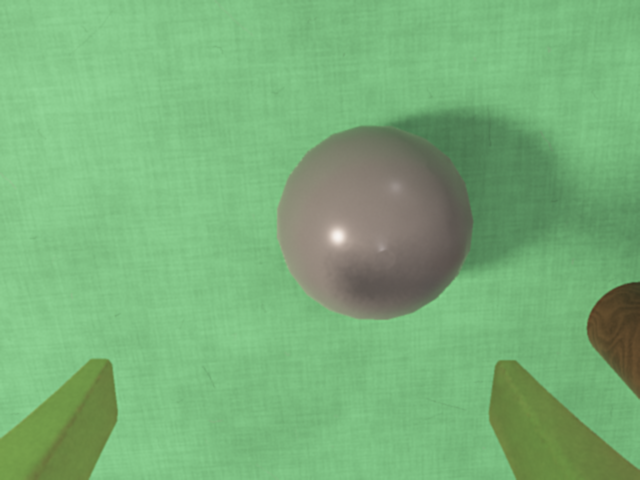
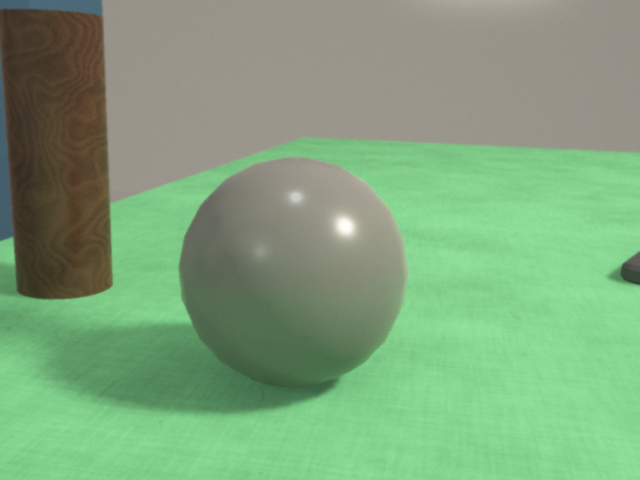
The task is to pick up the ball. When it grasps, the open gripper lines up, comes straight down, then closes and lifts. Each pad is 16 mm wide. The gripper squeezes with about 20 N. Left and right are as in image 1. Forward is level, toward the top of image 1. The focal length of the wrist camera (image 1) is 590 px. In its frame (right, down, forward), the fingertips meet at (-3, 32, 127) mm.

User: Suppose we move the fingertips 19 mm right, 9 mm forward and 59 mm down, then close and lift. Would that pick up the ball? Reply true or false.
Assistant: false
